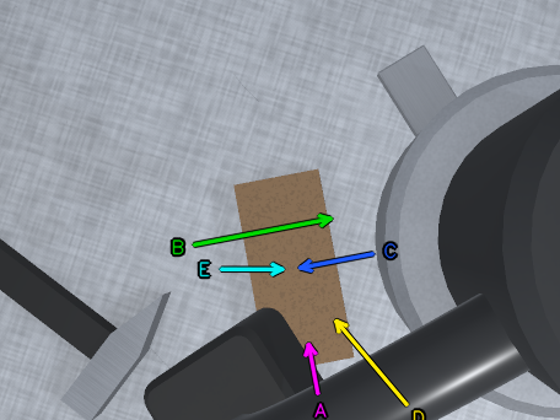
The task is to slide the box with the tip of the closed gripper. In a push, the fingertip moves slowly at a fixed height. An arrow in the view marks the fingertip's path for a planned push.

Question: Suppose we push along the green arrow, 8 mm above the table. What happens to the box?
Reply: It slides, and turns clockwise by about 50° (seen from above).
